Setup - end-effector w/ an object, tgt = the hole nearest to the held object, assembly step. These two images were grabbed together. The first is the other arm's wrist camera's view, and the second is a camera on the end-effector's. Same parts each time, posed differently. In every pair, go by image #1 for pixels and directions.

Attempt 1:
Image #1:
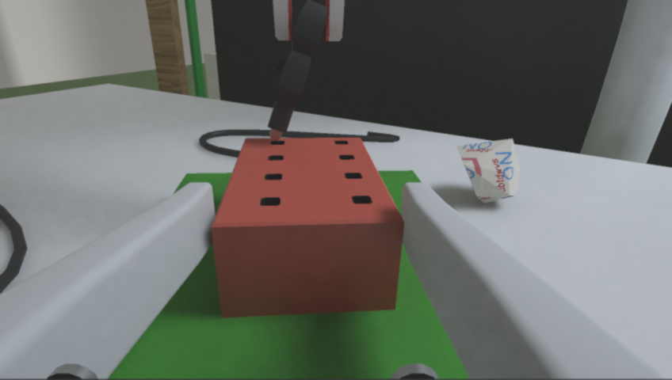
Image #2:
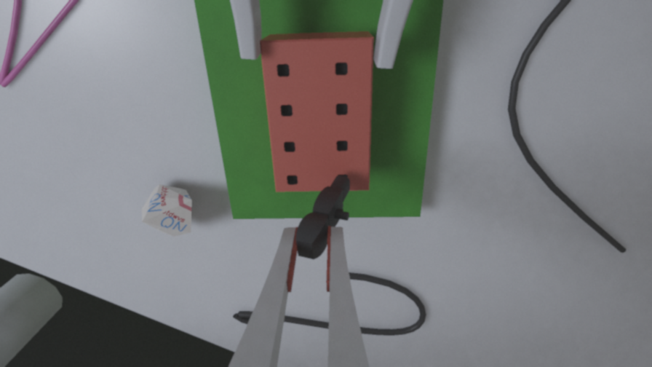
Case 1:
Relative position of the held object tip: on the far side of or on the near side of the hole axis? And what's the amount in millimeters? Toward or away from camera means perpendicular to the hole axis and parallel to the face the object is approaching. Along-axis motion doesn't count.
1.2 mm to the near side

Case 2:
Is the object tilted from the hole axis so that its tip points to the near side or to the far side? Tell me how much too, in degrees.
6° to the near side

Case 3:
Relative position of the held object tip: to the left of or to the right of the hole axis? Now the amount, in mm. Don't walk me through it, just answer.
1.9 mm left

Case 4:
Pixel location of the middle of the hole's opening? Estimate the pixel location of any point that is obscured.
[277, 142]

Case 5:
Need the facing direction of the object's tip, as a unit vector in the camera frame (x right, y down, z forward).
[-0.34, 0.91, 0.24]

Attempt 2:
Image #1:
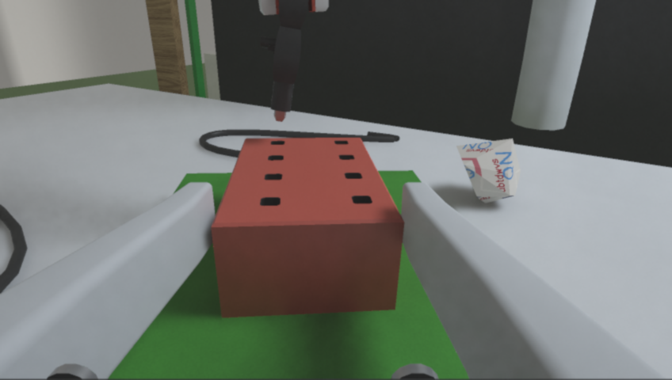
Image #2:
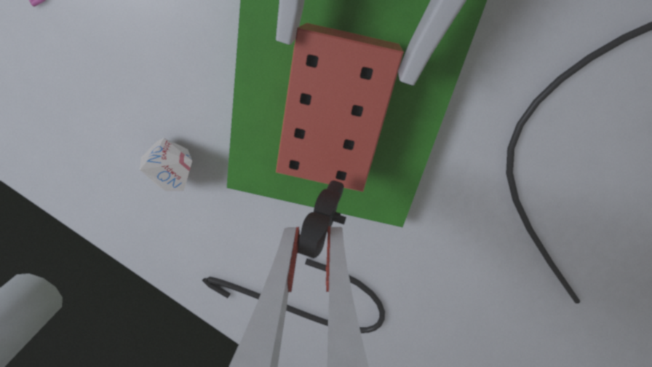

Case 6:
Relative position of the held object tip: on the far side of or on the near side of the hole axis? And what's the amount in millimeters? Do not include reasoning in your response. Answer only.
1.1 mm to the far side

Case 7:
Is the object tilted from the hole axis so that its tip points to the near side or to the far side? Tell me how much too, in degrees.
2° to the near side

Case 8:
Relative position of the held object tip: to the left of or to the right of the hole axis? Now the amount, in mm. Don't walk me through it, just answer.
1.1 mm right

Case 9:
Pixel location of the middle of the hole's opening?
[277, 142]

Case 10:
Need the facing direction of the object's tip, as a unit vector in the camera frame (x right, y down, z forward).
[-0.17, 0.92, 0.35]

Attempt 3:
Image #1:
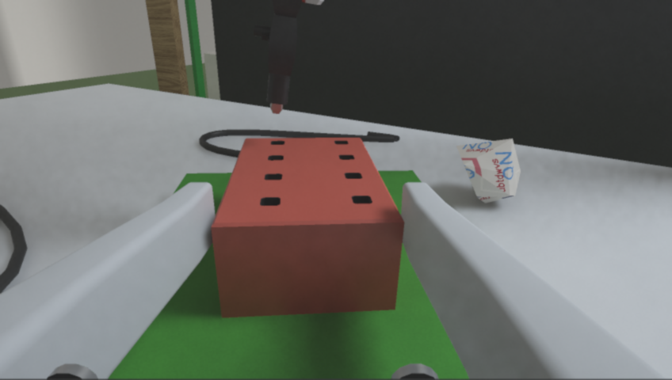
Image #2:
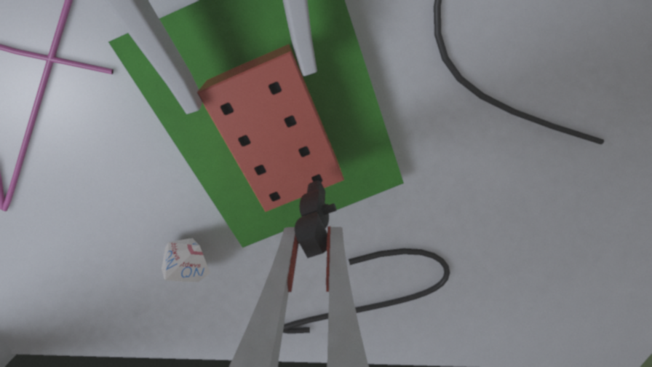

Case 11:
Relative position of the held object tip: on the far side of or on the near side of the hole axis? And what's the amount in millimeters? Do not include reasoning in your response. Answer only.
4.3 mm to the near side

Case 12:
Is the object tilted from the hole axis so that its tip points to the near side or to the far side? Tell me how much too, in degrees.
3° to the far side

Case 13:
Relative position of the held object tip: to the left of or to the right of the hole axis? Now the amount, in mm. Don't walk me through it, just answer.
0.3 mm left

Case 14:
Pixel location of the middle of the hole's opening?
[277, 142]

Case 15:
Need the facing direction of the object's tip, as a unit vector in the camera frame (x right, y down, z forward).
[-0.16, 0.88, 0.44]

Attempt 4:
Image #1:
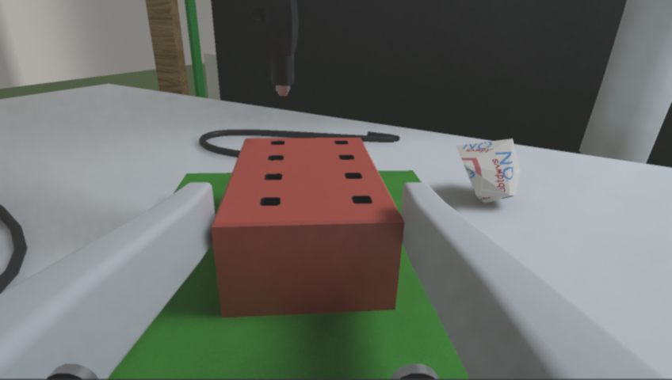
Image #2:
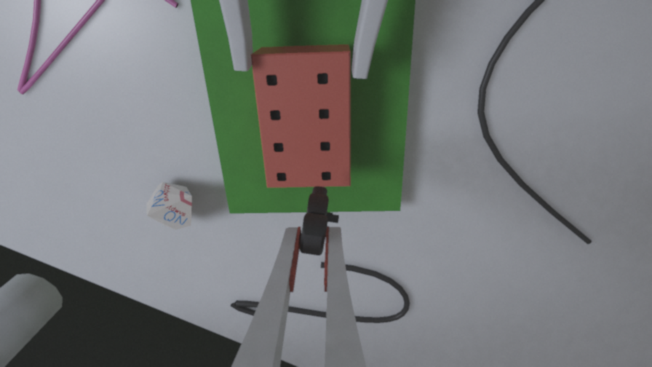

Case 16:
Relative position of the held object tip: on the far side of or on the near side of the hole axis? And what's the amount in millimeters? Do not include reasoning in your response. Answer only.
1.2 mm to the near side

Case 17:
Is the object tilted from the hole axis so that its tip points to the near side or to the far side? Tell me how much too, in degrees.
5° to the far side

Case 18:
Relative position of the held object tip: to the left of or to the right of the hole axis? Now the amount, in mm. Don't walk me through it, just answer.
3.4 mm right

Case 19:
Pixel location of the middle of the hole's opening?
[277, 142]

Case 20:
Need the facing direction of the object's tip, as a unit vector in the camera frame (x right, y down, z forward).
[-0.05, 0.87, 0.48]

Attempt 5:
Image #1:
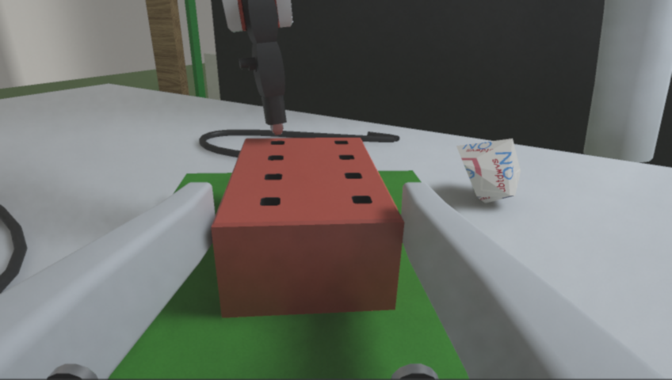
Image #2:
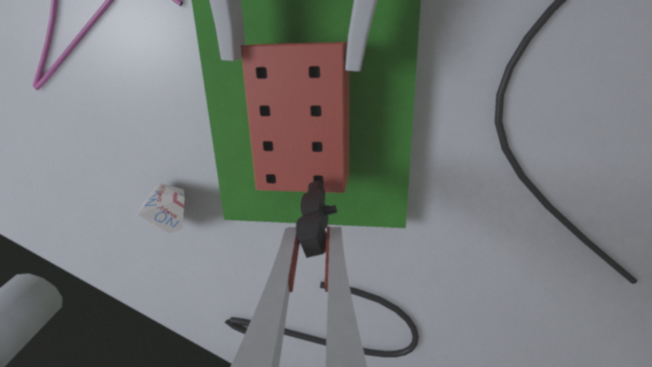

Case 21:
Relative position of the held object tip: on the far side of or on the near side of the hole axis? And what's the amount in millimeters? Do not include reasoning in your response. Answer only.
1.7 mm to the far side

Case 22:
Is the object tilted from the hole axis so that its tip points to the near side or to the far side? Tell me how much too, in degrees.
6° to the near side

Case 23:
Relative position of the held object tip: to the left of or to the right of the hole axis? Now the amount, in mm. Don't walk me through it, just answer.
0.2 mm right

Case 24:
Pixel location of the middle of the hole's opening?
[277, 142]

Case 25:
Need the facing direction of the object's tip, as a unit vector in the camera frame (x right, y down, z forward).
[0.10, 0.94, 0.33]
